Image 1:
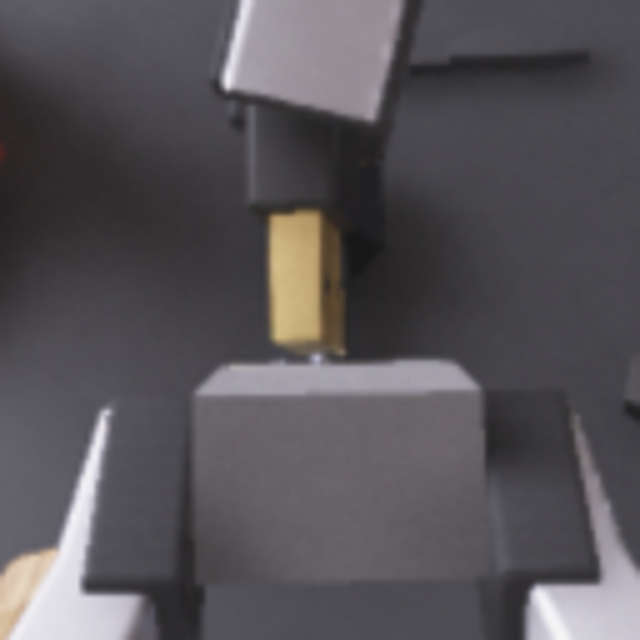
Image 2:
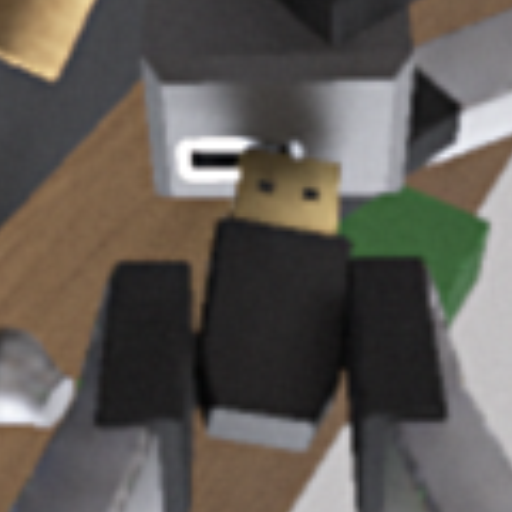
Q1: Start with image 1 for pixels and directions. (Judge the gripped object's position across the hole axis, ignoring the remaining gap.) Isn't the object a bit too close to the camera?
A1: Yes

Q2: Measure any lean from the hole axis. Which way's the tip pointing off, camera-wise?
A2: Toward the camera.
